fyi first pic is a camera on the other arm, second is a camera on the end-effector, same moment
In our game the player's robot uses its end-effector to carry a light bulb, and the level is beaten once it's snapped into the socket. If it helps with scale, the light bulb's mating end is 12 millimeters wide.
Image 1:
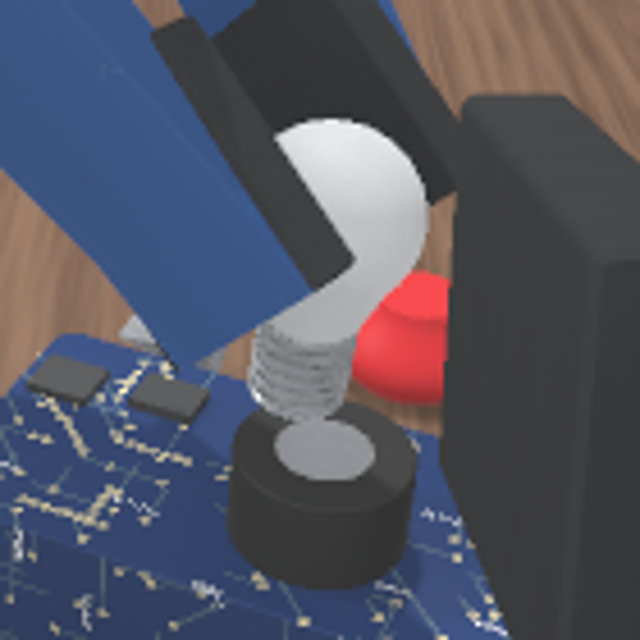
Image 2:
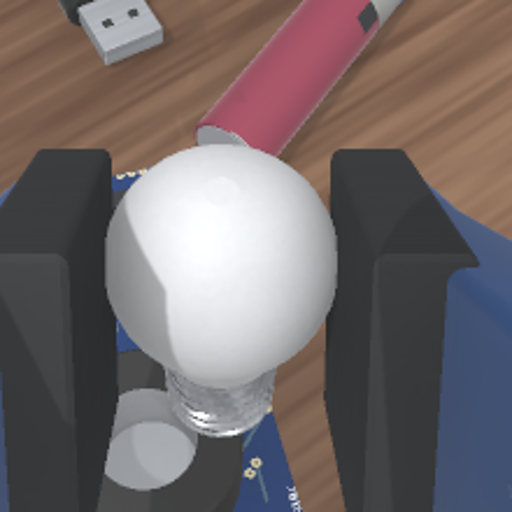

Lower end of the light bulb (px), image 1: (295, 390)
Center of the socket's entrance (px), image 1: (324, 449)
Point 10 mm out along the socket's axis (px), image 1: (331, 386)
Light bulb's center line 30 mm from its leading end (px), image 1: (336, 181)
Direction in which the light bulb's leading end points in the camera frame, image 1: [-0.10, 0.84, 0.54]
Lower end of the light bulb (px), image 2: (220, 389)
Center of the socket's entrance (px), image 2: (145, 437)
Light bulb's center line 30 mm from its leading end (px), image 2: (221, 233)
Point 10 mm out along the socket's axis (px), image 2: (140, 408)
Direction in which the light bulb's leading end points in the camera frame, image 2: [0.00, 0.59, 0.81]
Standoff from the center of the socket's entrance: 14.6 mm
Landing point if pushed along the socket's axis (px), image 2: (220, 434)
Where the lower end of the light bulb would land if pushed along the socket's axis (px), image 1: (287, 485)

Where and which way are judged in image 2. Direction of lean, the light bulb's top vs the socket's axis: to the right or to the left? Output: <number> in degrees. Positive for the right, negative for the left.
1

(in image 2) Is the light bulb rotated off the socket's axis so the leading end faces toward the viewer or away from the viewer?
Toward

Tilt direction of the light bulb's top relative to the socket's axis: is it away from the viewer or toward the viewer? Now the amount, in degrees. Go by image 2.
Away, 6°

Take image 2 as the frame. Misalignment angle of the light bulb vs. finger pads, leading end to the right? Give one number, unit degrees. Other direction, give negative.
0

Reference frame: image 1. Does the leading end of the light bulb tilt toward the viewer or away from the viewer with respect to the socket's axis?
Away

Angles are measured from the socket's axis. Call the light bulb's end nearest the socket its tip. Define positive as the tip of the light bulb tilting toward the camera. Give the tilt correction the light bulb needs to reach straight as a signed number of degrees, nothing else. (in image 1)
3
